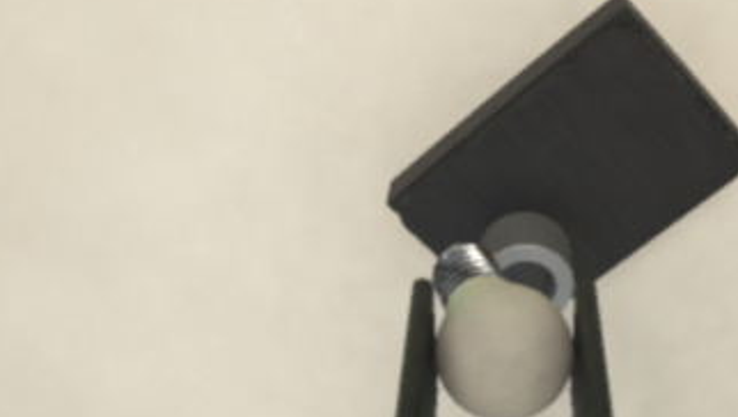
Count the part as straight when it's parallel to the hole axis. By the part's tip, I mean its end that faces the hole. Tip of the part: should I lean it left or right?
Right.
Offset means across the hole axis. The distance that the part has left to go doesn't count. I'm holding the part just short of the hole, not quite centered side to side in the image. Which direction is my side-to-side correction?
Rightward.
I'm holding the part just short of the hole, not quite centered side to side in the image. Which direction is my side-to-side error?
Leftward.
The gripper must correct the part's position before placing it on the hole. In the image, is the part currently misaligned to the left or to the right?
To the left
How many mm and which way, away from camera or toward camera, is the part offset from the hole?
24.8 mm toward the camera.
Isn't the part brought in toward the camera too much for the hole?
Yes
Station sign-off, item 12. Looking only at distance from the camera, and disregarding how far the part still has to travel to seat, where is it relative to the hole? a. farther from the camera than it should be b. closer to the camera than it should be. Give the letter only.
b
